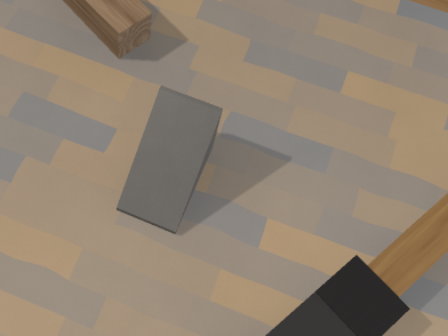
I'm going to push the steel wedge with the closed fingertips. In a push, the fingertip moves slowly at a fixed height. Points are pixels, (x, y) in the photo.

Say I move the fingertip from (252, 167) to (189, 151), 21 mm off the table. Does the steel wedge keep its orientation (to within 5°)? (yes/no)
yes
